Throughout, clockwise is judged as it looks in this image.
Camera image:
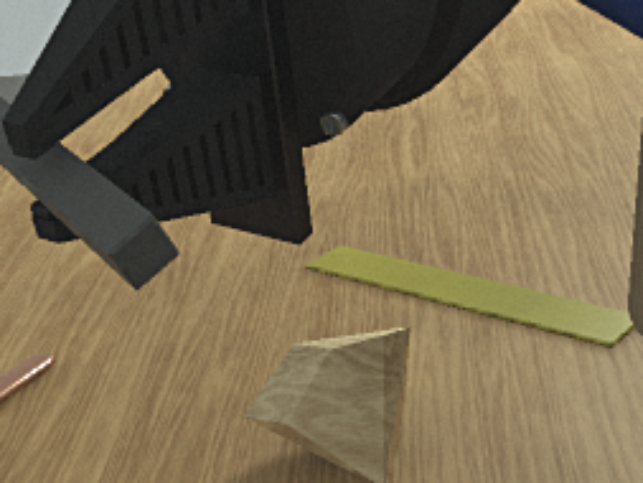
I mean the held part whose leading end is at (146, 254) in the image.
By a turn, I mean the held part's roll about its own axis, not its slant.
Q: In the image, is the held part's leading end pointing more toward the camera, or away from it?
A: toward

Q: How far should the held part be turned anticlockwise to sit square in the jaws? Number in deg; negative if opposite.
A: -18
